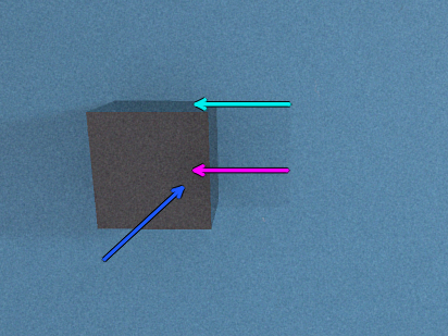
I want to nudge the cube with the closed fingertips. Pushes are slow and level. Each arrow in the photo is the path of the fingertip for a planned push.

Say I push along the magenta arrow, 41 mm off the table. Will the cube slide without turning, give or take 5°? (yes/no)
yes
